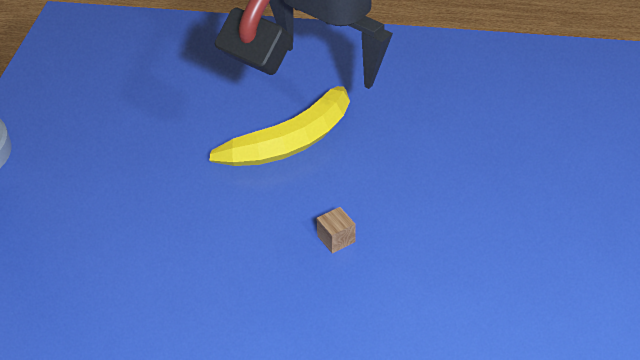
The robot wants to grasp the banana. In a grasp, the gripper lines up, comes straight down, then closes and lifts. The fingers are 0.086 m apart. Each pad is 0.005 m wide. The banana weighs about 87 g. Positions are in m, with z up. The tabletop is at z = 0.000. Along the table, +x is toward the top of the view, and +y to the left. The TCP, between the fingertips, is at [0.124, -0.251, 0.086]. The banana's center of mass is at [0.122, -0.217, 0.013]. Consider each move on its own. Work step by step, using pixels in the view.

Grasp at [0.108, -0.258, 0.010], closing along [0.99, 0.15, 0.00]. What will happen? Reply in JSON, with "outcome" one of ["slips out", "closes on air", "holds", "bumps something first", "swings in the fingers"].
Open fingertips: [330, 112] and [345, 173]
Their height above the table: 0.010 m
Way in: a finger hits the banana at [328, 99].
Answer: {"outcome": "bumps something first"}

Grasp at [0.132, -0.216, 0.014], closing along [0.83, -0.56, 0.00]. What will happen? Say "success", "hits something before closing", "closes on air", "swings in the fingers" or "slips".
Open fingertips: [266, 148] and [318, 98]
Their height above the table: 0.014 m
Way in: a finger hits the banana at [267, 138].
Answer: hits something before closing

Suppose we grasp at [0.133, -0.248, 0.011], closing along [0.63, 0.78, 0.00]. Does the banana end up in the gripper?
Open fingertips: [292, 106] and [362, 142]
Their height above the table: 0.011 m
Way in: clear.
The fingers overlap it by 0.017 m from their tips.
Width at the pads: 0.032 m
Once gripped, the pads press on it head-on.
Weight: about 87 g
Center of mass: [294, 130], 0.030 m horizontally from the middle of where it's gripped
The pads can hold that.
Answer: Yes.

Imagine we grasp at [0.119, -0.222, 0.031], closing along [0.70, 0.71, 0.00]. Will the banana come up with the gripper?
Open fingertips: [266, 98] and [330, 139]
Their height above the table: 0.031 m
Way in: clear.
Between the pads: nothing. They close 0.002 m short of it.
Answer: No

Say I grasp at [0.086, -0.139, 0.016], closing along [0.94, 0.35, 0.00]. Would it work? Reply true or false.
Open fingertips: [197, 127] and [222, 186]
Their height above the table: 0.016 m
Way in: clear.
Between the pads: nothing. They close 0.006 m short of it.
Answer: false
